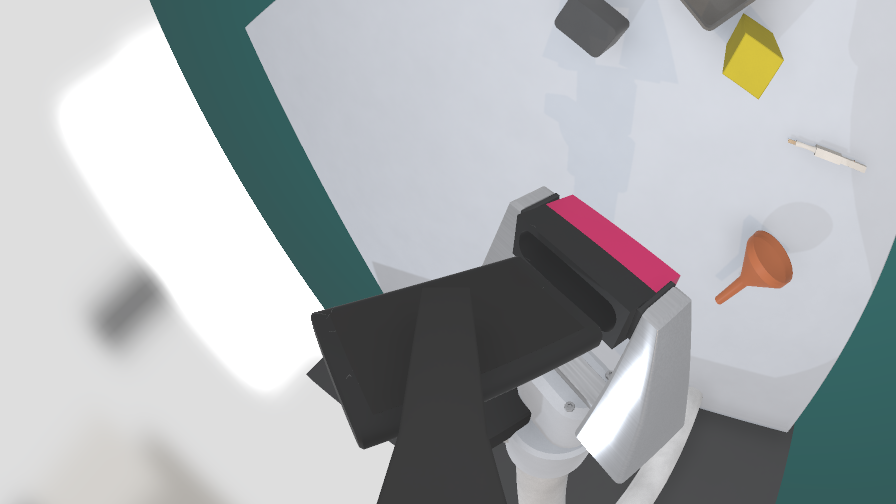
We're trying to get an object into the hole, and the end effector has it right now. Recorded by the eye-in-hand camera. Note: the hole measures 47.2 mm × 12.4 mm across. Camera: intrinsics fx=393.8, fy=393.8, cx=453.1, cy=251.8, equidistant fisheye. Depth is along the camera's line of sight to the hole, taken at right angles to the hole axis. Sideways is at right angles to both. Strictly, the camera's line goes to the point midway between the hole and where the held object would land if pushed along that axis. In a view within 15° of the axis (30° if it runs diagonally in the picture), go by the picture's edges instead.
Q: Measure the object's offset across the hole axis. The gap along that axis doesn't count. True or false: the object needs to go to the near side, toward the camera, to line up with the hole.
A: False
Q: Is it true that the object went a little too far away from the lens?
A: No
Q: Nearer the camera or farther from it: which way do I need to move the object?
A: Farther from it.
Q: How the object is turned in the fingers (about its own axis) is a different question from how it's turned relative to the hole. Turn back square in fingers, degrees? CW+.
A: +5°
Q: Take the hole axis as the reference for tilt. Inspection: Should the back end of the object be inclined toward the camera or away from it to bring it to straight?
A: The back end should be inclined 4° away from the camera.
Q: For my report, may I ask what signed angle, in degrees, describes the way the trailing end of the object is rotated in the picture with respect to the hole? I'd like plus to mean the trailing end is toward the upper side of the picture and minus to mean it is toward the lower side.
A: +5°
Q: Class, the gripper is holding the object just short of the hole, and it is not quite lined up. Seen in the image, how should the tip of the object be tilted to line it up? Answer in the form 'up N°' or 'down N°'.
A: up 5°
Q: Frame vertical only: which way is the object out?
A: Toward the bottom
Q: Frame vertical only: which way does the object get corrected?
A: Toward the top
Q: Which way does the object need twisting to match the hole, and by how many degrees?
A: Clockwise, 5°
